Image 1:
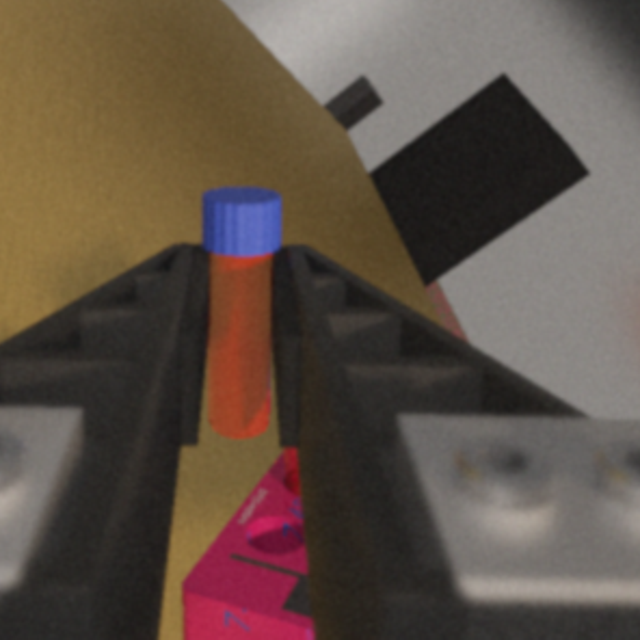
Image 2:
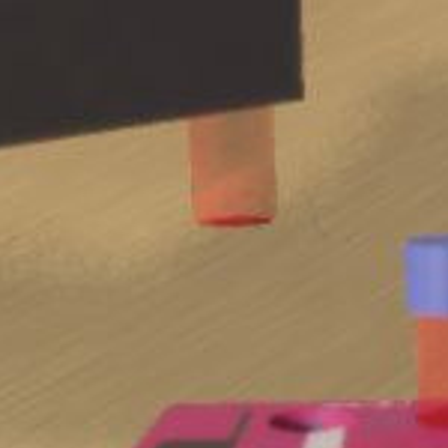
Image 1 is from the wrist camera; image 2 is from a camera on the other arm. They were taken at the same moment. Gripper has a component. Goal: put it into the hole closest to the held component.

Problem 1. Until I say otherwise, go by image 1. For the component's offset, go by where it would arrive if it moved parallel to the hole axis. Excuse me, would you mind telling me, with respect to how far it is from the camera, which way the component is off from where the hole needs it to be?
Too near the camera

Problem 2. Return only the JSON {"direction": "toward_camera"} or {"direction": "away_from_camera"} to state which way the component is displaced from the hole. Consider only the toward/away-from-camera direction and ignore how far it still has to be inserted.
{"direction": "toward_camera"}

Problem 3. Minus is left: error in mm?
-5.6 mm

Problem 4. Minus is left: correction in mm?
5.6 mm

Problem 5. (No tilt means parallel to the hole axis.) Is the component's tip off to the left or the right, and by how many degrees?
The left, 2°
